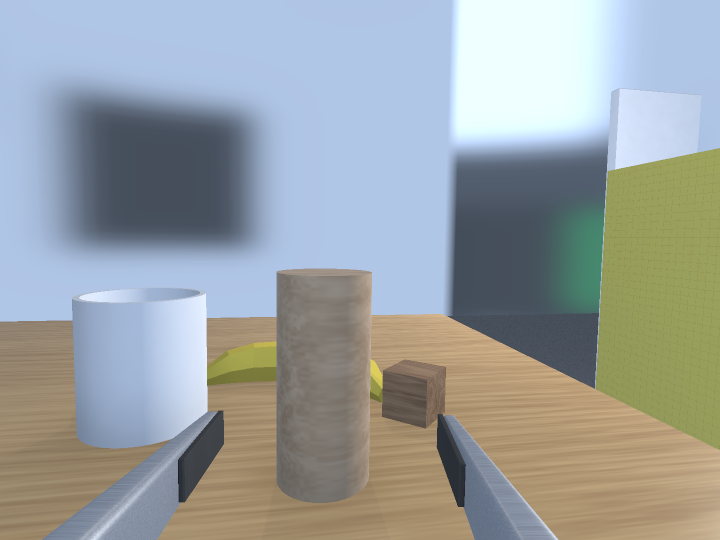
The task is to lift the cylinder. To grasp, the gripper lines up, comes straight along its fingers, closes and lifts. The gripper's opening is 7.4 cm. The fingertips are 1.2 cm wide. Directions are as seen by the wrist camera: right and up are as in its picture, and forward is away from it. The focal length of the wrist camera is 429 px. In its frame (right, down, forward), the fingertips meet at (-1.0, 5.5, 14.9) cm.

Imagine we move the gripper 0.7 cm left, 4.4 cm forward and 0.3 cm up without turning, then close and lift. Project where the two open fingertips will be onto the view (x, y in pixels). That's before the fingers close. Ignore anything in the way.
(239, 385) and (403, 387)

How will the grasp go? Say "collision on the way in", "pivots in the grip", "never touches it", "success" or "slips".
slips

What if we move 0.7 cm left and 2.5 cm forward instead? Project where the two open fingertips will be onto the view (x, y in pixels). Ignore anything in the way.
(225, 404) and (407, 407)

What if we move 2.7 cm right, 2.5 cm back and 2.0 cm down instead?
(290, 527) and (544, 531)

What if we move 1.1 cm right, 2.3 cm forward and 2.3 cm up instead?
(269, 348) and (453, 351)

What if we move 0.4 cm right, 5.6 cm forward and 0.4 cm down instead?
(270, 392) and (425, 394)
